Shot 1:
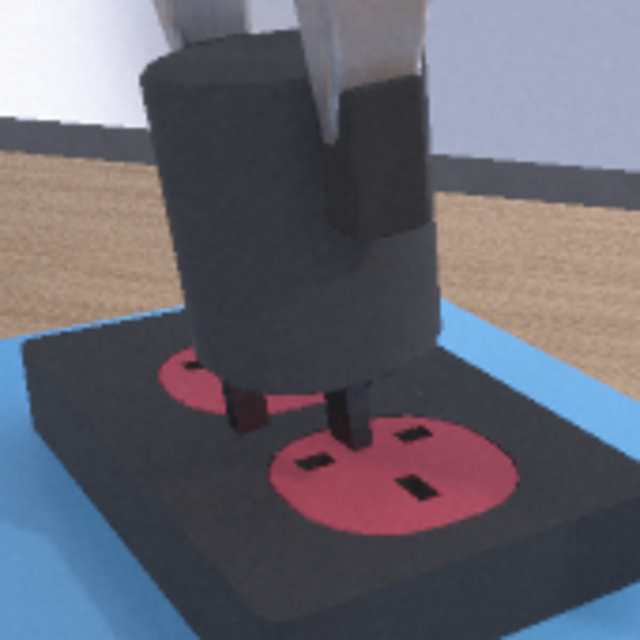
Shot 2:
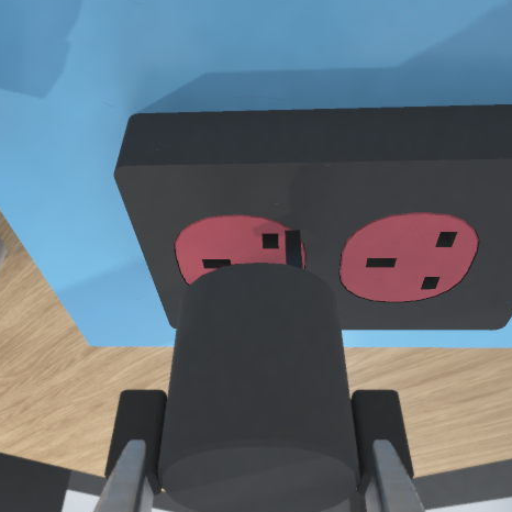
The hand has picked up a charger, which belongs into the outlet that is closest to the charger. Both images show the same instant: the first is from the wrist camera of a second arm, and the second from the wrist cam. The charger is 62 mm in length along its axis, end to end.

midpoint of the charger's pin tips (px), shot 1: (329, 426)
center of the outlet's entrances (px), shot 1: (393, 469)
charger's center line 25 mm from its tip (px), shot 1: (311, 293)
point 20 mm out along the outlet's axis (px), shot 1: (398, 368)
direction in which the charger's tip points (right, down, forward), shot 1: [0.09, 0.83, 0.55]
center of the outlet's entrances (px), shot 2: (241, 263)
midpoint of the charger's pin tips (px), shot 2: (259, 266)
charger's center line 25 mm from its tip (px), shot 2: (259, 338)
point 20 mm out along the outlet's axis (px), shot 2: (237, 319)
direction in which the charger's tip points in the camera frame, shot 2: [0.00, -0.74, 0.68]
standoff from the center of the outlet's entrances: 8.4 mm
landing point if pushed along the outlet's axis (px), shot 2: (260, 243)
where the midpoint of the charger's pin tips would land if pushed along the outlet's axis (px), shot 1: (328, 467)
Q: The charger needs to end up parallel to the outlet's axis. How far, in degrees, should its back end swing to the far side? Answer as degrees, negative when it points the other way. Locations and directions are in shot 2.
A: 7
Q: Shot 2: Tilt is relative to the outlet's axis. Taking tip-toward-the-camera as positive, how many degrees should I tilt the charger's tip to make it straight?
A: 7 degrees
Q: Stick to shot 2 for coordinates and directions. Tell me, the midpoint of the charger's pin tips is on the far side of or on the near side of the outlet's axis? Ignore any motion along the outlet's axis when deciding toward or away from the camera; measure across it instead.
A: near side
